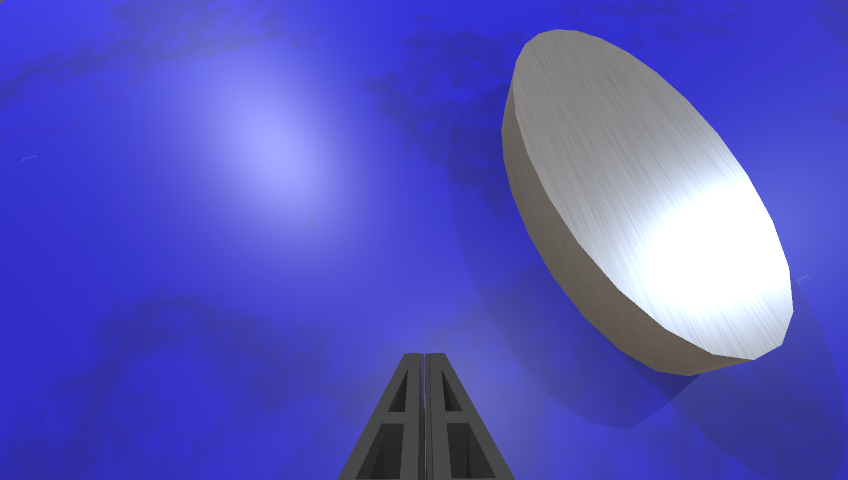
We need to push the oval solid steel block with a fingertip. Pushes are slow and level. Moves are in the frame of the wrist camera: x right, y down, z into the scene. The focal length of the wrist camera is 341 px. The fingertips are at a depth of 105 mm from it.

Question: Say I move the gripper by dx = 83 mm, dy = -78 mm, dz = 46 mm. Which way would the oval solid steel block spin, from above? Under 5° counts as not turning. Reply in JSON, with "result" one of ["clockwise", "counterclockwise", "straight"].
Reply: {"result": "straight"}

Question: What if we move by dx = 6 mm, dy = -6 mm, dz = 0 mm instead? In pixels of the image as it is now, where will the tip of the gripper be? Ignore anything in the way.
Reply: (442, 357)

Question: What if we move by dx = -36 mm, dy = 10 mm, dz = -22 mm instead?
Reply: (274, 453)
